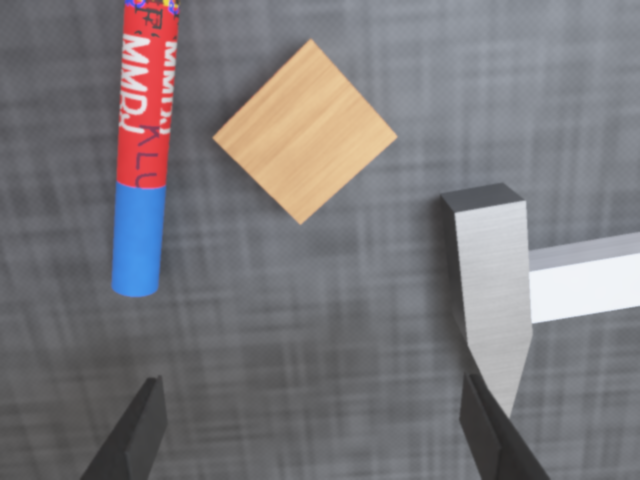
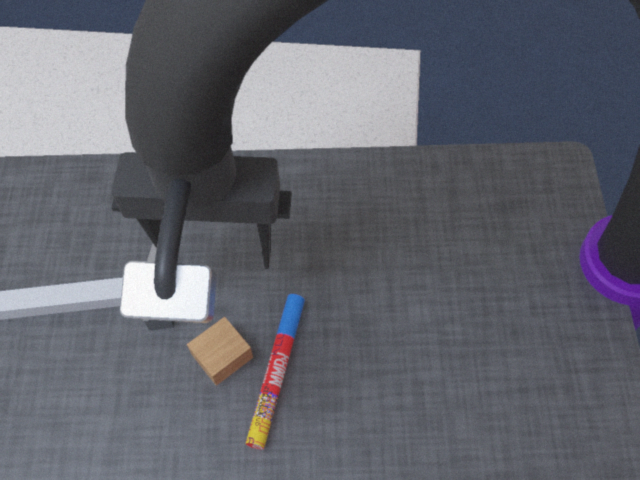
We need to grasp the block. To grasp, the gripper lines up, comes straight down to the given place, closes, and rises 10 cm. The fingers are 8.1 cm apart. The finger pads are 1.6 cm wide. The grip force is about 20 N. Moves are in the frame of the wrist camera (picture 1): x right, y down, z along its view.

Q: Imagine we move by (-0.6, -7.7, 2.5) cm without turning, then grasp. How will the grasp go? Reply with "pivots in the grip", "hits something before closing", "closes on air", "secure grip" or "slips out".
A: secure grip
